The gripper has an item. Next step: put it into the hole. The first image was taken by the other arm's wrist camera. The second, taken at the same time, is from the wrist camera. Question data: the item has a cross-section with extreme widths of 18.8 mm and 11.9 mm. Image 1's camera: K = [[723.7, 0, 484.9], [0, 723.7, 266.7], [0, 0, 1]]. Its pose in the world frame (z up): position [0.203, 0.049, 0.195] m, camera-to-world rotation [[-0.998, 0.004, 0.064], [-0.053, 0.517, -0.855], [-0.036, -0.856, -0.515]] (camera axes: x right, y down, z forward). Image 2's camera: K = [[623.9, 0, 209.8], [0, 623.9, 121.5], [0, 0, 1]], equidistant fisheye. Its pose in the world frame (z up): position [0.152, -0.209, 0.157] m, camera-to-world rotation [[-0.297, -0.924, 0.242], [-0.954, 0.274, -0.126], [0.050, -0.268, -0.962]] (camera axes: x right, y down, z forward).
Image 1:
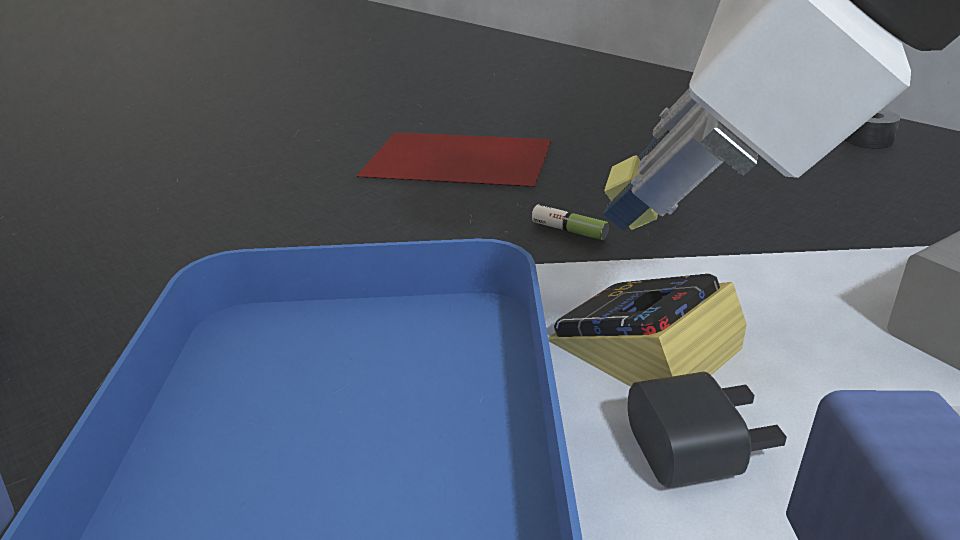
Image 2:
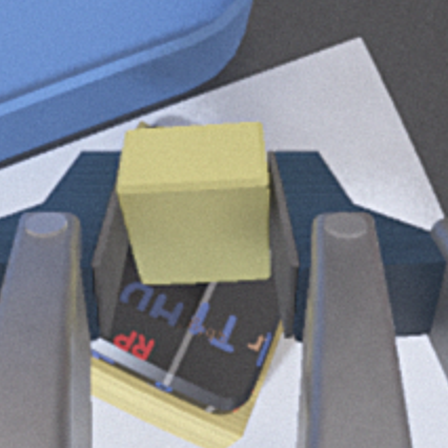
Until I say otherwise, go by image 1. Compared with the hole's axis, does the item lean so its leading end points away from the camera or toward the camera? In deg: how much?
Away, 15°

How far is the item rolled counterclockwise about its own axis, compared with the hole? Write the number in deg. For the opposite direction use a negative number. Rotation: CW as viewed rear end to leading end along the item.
21

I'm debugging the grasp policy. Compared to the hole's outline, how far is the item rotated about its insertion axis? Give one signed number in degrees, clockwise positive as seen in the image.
-21°

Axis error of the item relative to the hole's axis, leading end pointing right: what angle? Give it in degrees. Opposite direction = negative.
14

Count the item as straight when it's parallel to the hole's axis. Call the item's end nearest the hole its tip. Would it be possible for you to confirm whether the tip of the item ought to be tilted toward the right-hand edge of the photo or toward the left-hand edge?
It ought to be tilted toward the left-hand edge.

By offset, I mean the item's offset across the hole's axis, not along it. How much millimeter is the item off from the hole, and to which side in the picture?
12 mm to the right

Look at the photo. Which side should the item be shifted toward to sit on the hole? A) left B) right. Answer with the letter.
A

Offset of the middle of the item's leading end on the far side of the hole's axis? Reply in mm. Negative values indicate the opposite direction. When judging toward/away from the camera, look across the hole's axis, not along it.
-2

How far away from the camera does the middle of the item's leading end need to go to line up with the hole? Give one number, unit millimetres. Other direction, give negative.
2

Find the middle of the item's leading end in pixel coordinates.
(647, 212)

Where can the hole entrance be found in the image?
(645, 300)

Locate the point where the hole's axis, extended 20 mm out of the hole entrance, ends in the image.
(630, 256)

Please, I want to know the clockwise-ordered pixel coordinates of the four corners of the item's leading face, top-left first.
(639, 206), (661, 196), (656, 219), (633, 229)

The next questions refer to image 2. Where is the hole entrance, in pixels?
(152, 280)

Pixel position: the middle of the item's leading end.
(205, 252)

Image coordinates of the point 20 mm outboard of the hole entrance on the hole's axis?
(171, 232)

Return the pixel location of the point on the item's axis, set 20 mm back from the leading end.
(192, 158)

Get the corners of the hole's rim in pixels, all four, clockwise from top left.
(121, 231), (212, 275), (185, 332), (90, 284)

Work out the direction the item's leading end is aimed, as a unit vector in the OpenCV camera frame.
[0.08, 0.76, 0.65]

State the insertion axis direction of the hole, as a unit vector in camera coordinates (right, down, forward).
[-0.25, 0.64, 0.73]

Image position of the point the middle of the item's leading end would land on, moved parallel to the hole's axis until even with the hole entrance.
(163, 335)

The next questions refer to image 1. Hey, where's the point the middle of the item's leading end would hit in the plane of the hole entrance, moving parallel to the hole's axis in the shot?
(675, 292)

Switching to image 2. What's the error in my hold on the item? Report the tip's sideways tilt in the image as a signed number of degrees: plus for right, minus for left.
20°
